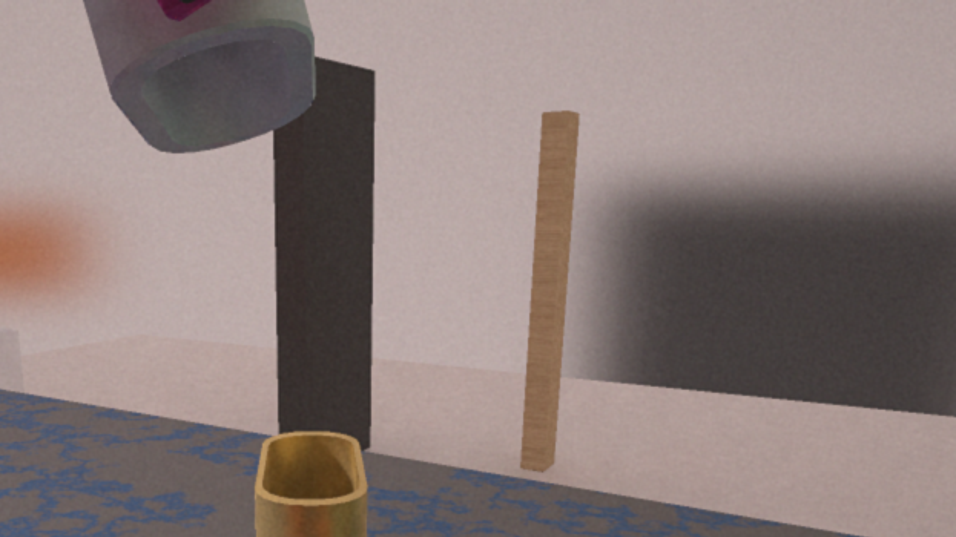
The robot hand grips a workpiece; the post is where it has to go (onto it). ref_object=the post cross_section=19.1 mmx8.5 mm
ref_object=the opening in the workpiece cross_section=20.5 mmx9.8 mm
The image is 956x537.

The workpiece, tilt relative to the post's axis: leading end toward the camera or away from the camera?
Toward
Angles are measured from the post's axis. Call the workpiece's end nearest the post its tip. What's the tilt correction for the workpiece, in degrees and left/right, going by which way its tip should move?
14.8° left
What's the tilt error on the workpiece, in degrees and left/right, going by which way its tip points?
14.8° right
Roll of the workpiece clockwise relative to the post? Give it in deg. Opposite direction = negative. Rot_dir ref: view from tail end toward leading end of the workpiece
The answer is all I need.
-0.7
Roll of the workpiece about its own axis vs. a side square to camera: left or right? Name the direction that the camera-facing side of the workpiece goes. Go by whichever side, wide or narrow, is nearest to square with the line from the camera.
Left
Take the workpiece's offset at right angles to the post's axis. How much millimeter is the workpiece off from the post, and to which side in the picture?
6.1 mm to the left
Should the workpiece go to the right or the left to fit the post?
It should go to the right.
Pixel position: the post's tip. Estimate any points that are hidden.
(310, 463)
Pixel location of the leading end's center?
(223, 100)
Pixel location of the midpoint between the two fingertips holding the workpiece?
(246, 18)
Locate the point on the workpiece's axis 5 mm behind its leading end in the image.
(204, 31)
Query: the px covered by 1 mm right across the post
12.2
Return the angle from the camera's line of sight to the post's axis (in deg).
72.0°
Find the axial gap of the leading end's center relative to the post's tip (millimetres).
27.7 mm
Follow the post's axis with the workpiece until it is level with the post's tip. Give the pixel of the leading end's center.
(235, 465)
